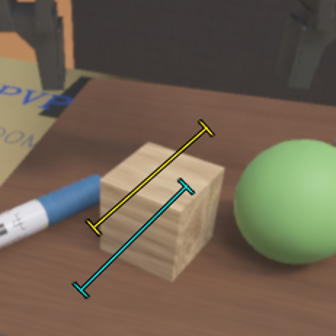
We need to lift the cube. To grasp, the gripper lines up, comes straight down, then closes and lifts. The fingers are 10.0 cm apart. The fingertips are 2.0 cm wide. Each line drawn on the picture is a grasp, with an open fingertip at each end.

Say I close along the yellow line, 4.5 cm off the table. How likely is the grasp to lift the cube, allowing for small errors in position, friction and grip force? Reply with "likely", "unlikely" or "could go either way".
unlikely
